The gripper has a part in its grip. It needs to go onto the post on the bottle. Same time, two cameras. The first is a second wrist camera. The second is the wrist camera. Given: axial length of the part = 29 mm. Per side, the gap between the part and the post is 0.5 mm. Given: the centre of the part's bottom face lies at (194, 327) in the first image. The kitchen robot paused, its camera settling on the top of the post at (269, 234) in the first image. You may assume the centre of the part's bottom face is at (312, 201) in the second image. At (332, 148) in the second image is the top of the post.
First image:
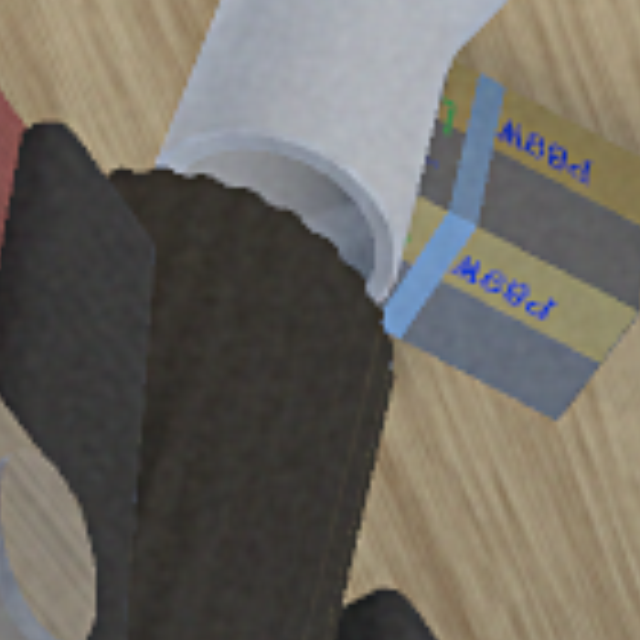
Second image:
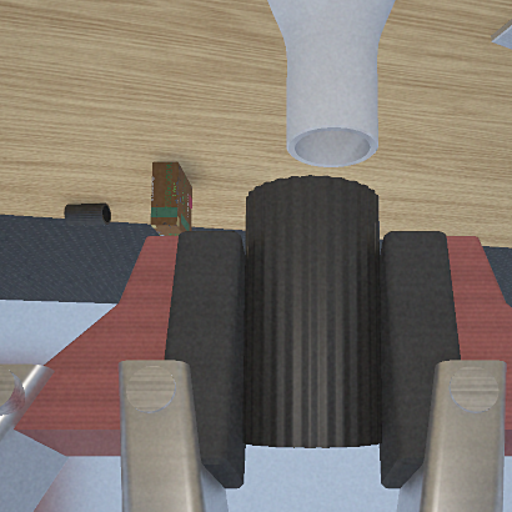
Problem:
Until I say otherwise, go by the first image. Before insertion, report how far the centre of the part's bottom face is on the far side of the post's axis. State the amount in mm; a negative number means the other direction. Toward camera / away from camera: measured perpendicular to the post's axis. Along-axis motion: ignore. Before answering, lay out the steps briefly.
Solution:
The first image: leading end at (194, 327), post at (269, 234)
The second image: leading end at (312, 201), post at (332, 148)
Let g be the gap along the axis, d the offset away from the first image's camera, and s the offset to the right in the first image
s ≈ -1.7 mm
In the first image it looks 4.0 mm out along the axis: 0.76 g + 0.65 d + 0.01 s = 4.0
In the second image it looks -2.5 mm across the axis (right is positive): 0.67 d + 0.74 s = -2.5
Solving: g = 6.9 mm, d = -1.9 mm
=> -1.9
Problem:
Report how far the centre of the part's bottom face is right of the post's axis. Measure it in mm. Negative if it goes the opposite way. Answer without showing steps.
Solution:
-1.7
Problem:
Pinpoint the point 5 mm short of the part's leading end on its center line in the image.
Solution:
(155, 440)
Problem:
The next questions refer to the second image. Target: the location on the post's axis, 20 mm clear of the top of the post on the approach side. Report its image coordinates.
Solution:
(333, 308)
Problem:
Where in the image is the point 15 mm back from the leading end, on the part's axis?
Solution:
(312, 323)
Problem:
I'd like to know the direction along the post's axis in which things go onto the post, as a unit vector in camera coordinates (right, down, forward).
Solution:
[0.00, -0.99, 0.11]
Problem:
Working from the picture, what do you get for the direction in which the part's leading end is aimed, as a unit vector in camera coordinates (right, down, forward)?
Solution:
[0.00, -0.99, 0.11]
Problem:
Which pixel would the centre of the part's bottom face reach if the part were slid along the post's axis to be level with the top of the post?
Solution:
(312, 148)
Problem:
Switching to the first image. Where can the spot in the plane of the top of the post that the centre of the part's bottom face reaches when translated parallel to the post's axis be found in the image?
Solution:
(241, 191)
